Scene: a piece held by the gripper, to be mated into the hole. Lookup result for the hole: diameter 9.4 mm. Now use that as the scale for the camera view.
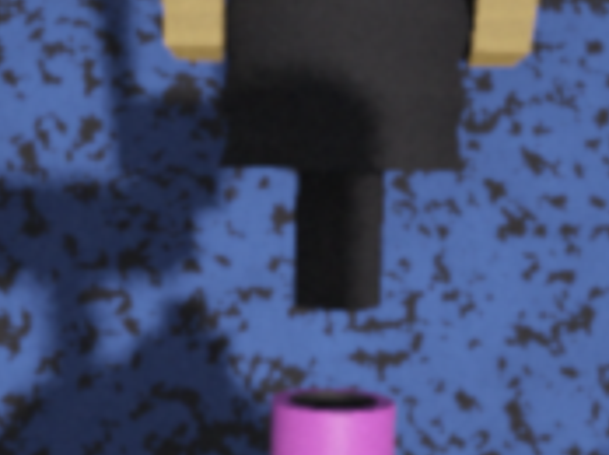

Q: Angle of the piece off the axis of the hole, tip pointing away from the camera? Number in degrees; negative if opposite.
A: 0
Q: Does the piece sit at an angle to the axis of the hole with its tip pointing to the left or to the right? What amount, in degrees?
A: 0°
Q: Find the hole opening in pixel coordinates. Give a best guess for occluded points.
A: (333, 400)
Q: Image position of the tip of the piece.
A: (336, 305)
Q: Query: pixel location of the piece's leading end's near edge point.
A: (336, 311)
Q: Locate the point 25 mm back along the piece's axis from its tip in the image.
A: (343, 56)
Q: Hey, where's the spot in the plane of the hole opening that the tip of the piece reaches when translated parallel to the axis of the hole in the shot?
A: (333, 400)
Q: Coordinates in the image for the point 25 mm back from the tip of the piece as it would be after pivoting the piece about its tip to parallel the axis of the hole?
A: (344, 56)
